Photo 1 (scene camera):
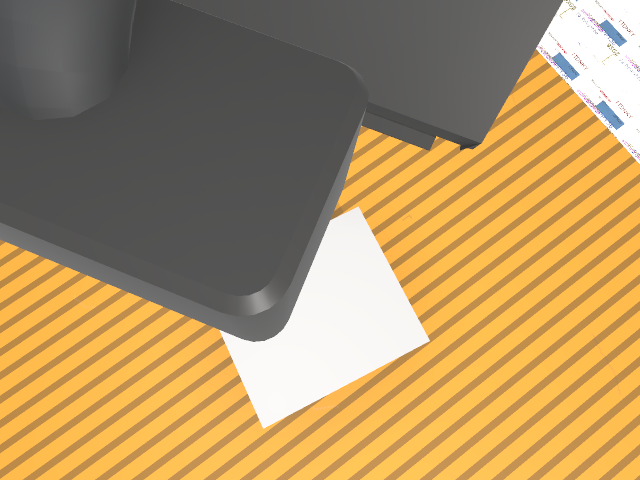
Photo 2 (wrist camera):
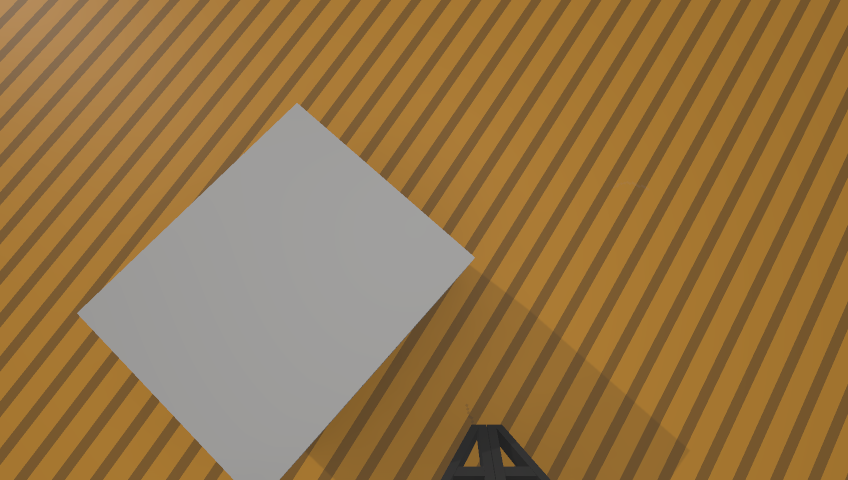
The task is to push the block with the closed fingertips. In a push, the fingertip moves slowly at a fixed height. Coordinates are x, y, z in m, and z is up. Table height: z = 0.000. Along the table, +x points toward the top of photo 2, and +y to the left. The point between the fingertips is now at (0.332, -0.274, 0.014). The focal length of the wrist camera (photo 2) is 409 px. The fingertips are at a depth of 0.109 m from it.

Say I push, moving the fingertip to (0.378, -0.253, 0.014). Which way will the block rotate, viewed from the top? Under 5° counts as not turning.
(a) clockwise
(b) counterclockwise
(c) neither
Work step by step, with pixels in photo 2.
The push goes from (486, 430) to (406, 259).
In photo 2, it goes mostly up.
The center of mass is at (301, 290). Projected to the push's height, it's at (305, 291).
The push's line passes right of the center of mass.
Pushing up, right of the center of mass, turns it counterclockwise.
Answer: b

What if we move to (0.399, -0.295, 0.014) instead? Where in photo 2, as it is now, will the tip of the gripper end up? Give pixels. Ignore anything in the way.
(549, 192)
